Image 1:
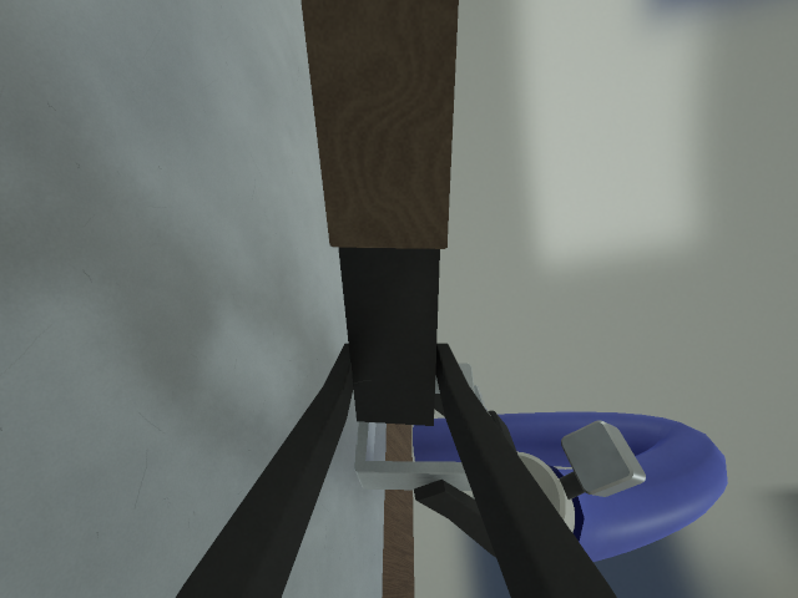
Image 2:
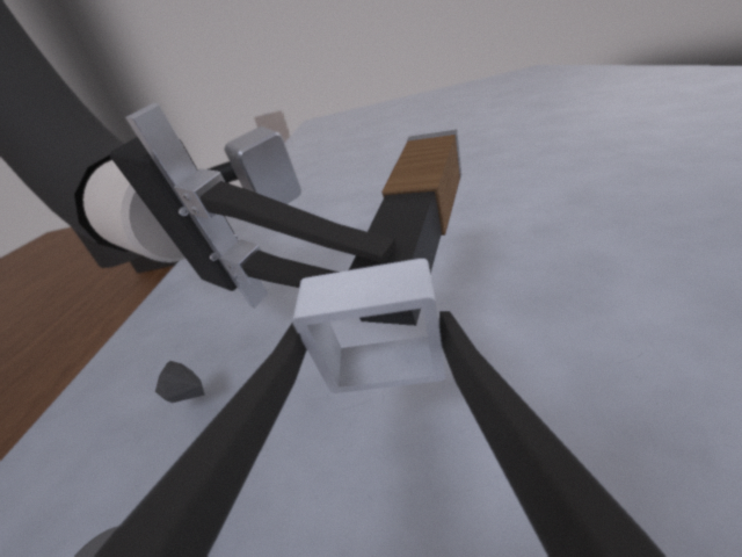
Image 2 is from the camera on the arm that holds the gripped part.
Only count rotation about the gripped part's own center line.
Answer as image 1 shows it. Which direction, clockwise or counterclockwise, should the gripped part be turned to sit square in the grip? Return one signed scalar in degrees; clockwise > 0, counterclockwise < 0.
-12
